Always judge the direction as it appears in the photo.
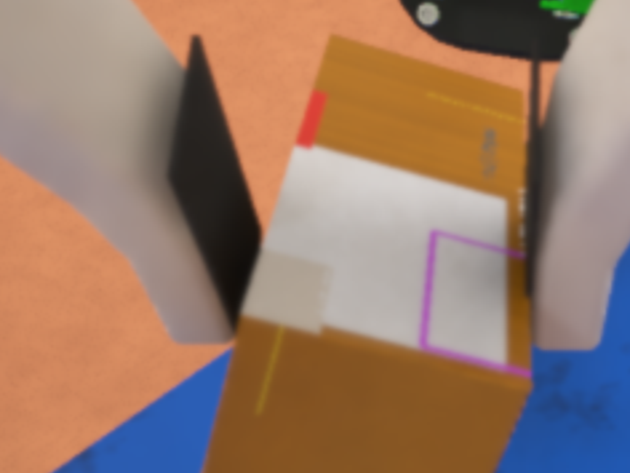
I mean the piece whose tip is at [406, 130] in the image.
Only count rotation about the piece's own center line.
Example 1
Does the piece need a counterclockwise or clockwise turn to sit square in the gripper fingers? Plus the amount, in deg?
Counterclockwise, 17 degrees
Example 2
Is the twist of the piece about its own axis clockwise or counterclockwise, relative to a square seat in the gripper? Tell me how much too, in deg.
Clockwise, 17 degrees
